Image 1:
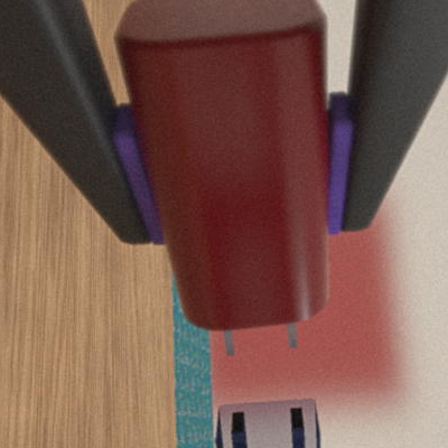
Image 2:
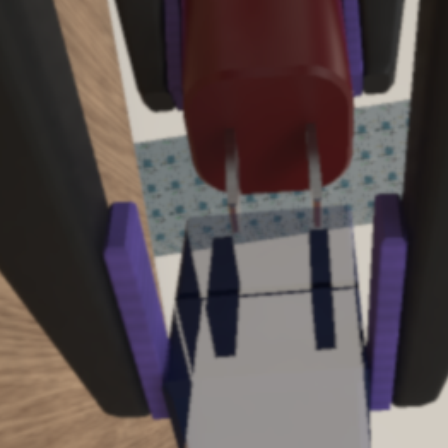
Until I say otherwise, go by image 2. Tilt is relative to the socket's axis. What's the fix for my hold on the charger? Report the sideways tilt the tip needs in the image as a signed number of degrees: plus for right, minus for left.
-4°
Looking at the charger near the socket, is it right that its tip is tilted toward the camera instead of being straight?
No
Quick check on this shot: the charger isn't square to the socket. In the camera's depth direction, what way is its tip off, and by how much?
Away from the camera, 18°
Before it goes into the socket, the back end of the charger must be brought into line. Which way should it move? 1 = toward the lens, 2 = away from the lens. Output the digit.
2
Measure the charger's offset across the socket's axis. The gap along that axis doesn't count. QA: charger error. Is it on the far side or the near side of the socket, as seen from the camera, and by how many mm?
Far side, 3.7 mm
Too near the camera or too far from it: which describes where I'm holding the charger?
Too far from it.
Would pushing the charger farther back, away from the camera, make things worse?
Yes
